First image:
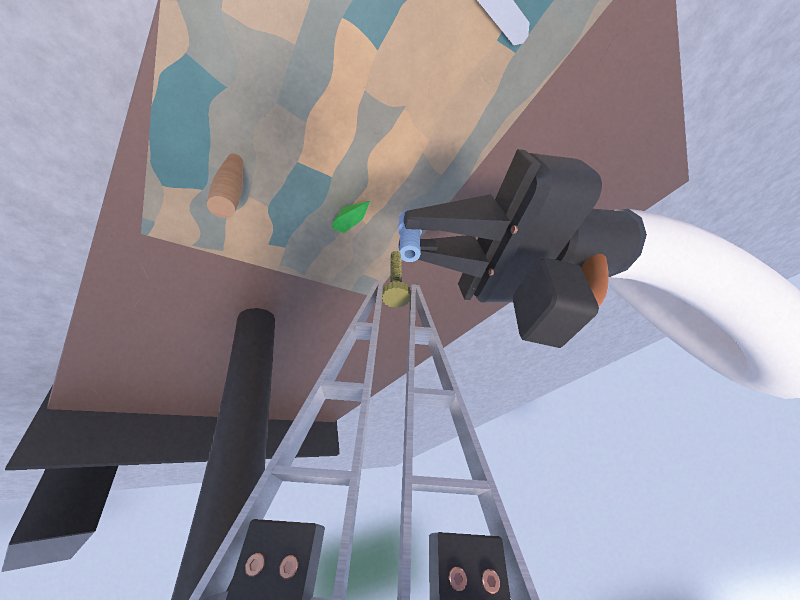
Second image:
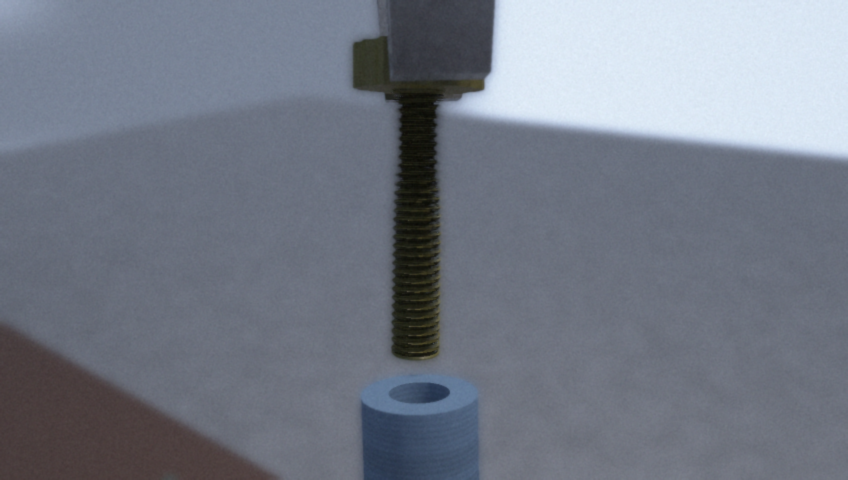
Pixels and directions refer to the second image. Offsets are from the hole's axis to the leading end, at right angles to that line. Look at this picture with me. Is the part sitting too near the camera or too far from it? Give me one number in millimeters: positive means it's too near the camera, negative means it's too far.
-8.1 mm
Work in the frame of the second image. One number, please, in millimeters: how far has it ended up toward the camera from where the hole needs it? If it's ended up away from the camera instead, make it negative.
-8.1 mm
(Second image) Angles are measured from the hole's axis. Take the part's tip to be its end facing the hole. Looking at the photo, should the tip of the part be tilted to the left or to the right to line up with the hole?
To the right.
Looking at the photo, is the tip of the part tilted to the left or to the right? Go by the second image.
To the left.
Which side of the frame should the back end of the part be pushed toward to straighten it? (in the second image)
Left
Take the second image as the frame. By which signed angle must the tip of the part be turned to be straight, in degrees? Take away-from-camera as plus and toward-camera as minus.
-3°
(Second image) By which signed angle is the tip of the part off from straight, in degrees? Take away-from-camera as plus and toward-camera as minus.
+3°
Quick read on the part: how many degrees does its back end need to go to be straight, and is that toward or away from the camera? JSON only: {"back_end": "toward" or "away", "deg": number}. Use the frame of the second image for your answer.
{"back_end": "away", "deg": 3}
